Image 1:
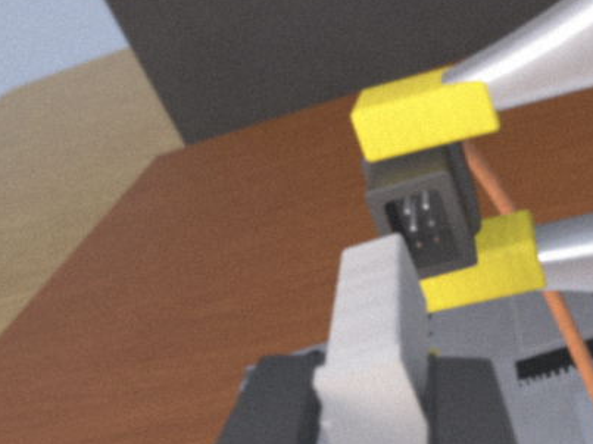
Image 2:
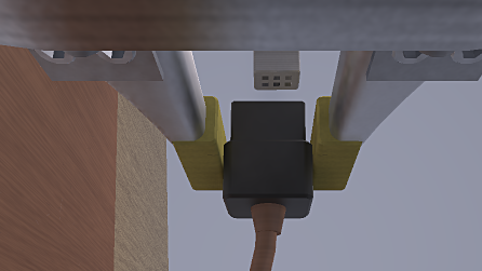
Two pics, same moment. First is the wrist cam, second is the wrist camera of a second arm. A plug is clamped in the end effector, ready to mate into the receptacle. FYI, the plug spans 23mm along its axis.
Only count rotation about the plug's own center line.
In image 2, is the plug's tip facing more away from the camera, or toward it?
Toward
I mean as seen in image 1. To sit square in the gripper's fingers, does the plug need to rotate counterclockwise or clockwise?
Clockwise
